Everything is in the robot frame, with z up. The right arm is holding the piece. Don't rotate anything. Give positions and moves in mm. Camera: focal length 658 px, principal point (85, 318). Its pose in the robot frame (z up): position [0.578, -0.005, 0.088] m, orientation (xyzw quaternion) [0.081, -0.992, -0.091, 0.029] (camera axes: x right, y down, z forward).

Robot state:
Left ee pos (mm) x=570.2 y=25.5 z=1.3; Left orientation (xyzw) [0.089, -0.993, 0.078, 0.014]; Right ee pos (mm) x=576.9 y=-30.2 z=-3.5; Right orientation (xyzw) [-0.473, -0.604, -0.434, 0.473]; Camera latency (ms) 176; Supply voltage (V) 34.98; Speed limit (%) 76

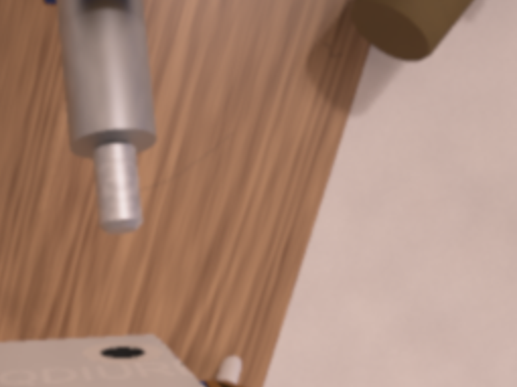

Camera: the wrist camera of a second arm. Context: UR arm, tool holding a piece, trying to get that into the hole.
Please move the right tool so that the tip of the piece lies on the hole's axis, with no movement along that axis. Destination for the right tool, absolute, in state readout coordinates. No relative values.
x=576.9 y=-30.2 z=-3.9
